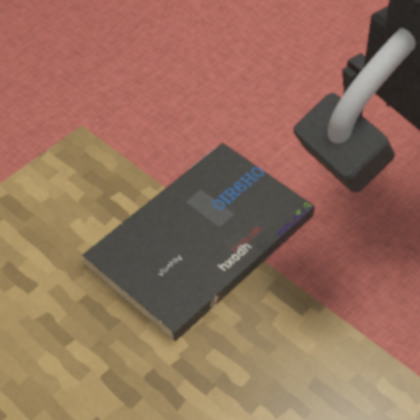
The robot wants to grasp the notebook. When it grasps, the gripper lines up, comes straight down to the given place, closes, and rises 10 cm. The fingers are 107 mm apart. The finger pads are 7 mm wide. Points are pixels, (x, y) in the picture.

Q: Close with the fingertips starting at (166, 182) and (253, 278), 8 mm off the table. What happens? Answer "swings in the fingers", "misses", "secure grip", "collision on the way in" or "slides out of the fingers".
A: secure grip
